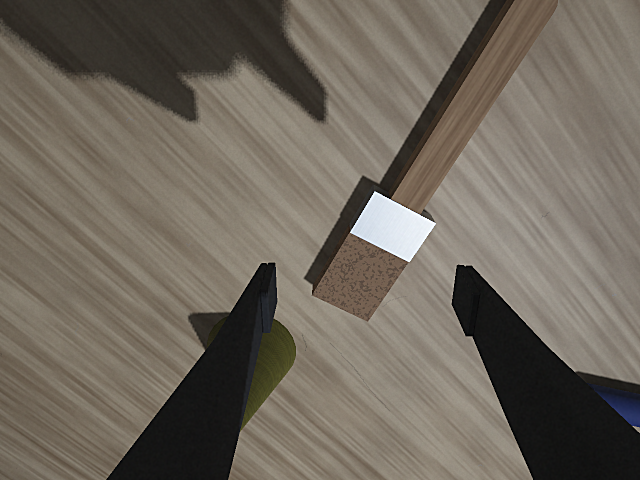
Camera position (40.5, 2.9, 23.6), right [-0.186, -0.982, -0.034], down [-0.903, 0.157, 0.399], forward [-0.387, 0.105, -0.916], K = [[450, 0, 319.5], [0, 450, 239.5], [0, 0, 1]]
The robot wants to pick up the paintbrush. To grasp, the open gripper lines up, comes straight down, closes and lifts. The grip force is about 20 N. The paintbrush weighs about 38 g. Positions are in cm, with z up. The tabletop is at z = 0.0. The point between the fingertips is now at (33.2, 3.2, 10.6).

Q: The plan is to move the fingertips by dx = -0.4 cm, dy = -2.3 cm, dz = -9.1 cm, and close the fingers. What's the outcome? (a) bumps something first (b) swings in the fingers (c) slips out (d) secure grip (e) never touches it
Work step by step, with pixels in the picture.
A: Open fingertips: (343, 197) and (457, 197)
Their height above the table: 1.5 cm
Way in: clear.
Between the pads: nothing. They close 0.2 cm short of it.
Answer: e

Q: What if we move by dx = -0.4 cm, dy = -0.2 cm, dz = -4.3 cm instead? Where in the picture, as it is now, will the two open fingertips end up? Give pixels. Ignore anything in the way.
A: (296, 240) and (435, 242)

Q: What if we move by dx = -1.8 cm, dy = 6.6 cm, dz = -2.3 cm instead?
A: (137, 317) and (278, 319)
